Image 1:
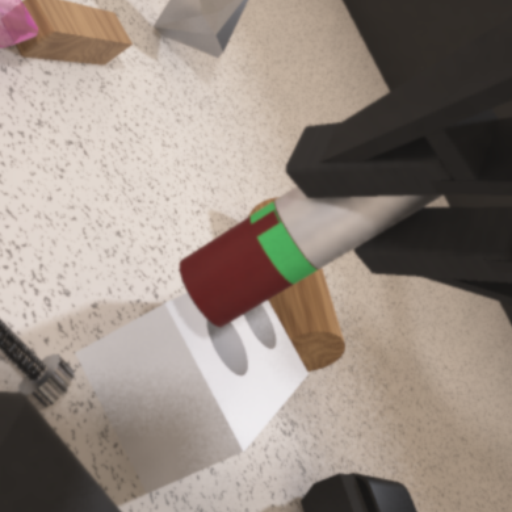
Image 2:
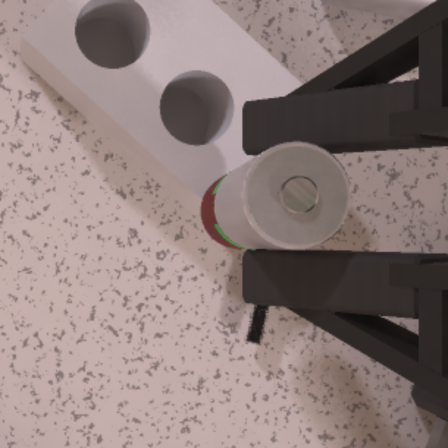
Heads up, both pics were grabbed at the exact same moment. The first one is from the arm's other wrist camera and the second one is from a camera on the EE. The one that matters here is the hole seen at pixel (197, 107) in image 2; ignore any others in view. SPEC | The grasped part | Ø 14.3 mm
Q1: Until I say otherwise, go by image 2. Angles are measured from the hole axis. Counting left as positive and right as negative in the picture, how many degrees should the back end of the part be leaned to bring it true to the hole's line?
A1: -7°
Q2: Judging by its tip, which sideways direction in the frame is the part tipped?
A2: Right
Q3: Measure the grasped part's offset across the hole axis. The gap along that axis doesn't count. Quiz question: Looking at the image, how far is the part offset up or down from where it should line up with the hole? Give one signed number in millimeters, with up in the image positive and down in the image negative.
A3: -20 mm
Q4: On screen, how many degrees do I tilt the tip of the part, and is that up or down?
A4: 2°, up
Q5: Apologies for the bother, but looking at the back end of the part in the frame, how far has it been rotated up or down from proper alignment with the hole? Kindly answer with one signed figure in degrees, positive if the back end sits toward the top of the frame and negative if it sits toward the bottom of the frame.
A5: +2°
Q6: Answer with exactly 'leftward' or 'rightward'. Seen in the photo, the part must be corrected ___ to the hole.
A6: leftward
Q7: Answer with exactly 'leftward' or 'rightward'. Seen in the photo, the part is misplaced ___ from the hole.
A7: rightward
